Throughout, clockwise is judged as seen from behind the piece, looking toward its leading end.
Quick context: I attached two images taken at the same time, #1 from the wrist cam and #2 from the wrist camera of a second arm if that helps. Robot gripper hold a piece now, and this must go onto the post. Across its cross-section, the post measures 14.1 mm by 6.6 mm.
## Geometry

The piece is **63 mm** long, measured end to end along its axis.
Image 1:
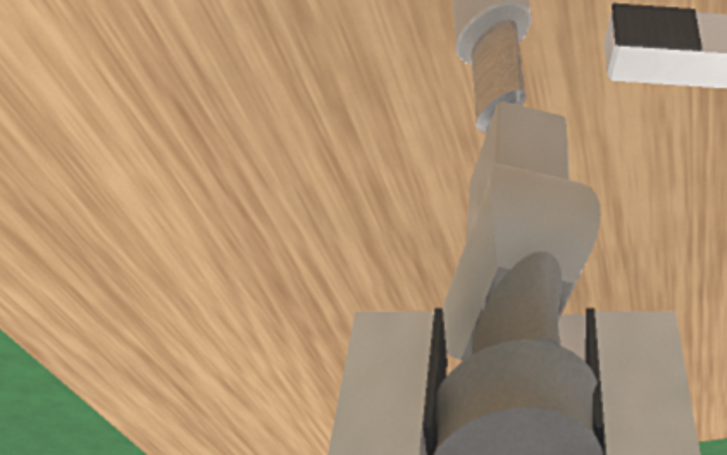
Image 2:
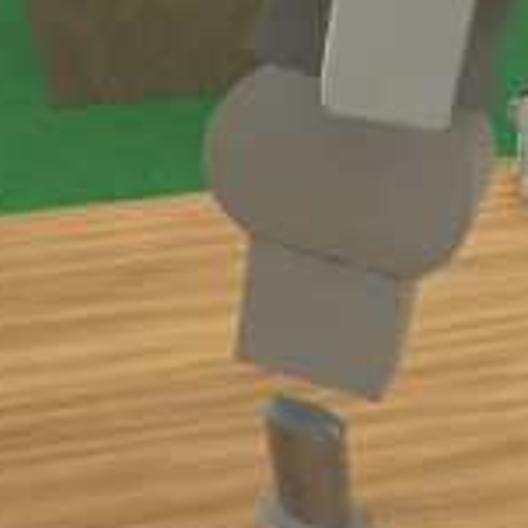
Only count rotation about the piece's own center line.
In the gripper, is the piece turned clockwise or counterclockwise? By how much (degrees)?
18 degrees clockwise
